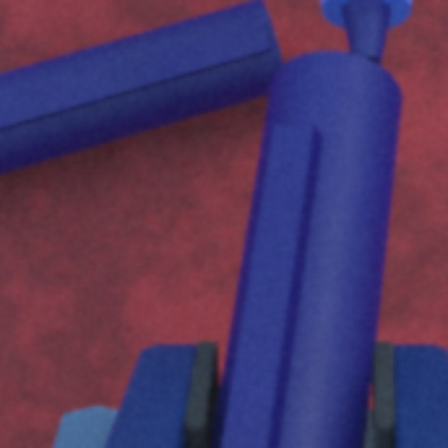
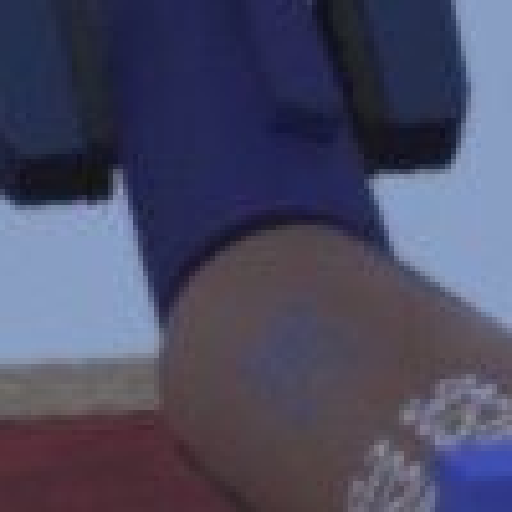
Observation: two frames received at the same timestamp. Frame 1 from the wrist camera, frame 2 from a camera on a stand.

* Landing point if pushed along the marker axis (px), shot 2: (297, 329)
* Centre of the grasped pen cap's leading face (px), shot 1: (336, 93)
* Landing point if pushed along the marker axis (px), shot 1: (336, 65)

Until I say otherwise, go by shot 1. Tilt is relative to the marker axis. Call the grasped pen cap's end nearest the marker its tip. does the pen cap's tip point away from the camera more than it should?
yes
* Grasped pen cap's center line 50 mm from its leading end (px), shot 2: (195, 16)
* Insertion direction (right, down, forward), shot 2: [0.12, 0.10, -0.99]
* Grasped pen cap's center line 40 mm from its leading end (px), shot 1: (289, 439)

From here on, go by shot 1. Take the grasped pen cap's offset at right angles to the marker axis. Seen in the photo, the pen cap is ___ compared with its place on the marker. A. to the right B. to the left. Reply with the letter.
B
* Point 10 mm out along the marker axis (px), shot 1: (366, 151)
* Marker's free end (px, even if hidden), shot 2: (240, 325)
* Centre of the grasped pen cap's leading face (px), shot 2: (285, 320)

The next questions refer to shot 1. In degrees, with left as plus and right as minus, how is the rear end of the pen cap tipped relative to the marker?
+6°
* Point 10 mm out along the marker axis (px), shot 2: (205, 298)

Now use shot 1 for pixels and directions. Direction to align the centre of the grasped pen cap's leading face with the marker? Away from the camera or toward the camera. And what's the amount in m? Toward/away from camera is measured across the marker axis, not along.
Toward, 0.001 m
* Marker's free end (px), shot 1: (366, 63)
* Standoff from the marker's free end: 0.003 m
